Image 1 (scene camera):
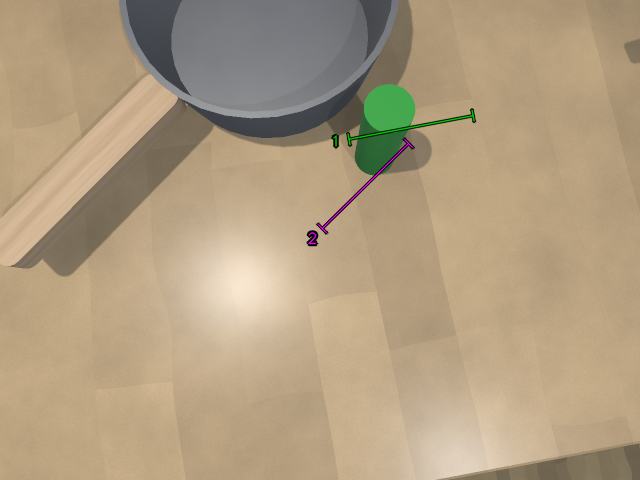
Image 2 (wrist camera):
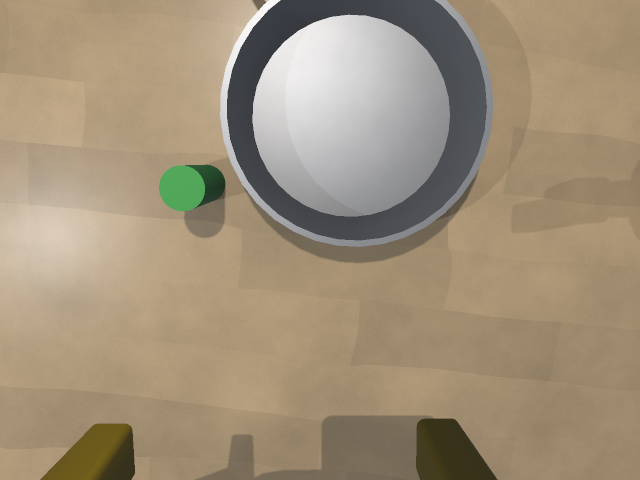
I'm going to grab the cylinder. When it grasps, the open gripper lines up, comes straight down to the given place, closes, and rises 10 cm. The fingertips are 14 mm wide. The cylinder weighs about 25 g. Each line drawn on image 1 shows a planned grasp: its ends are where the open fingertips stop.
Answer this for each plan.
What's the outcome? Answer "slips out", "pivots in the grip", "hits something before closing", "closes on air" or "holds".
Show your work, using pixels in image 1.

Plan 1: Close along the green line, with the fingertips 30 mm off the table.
Open fingertips: (349, 139) and (473, 115)
Way in: clear.
The fingers overlap it by 34 mm from their tips.
Width at the pads: 22 mm
Once gripped, the pads press on it head-on.
Weight: about 25 g
Center of mass: (380, 135), 2 mm horizontally from the middle of where it's gripped
The pads can hold that.
Answer: holds
